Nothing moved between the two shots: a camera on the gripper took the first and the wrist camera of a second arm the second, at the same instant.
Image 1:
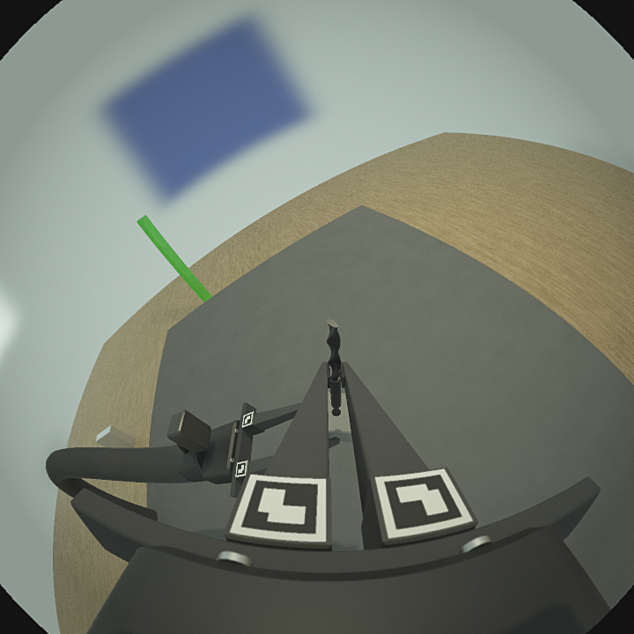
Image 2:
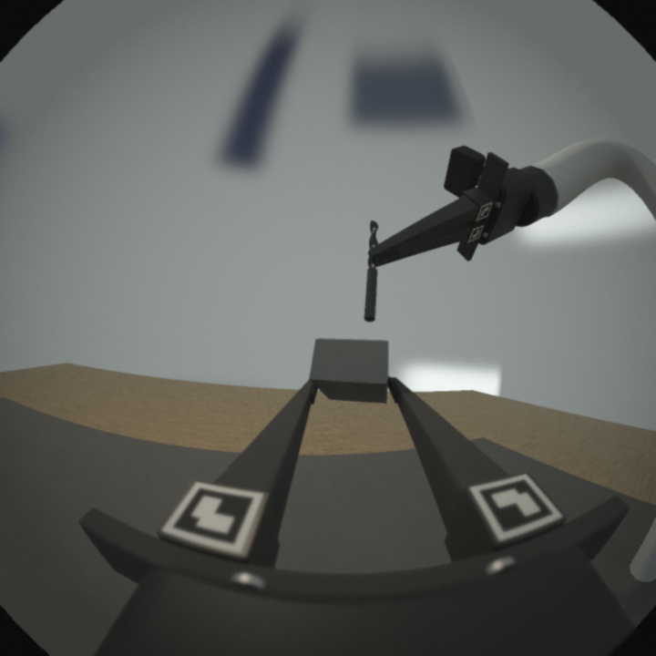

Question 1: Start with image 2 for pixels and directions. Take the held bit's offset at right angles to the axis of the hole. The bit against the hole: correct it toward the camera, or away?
away
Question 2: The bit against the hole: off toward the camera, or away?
toward the camera
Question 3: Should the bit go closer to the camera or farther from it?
Farther
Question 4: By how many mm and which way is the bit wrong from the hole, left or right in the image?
4.5 mm right
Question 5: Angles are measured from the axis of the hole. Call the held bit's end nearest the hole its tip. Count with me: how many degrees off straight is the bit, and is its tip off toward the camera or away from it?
3 degrees, away from the camera.
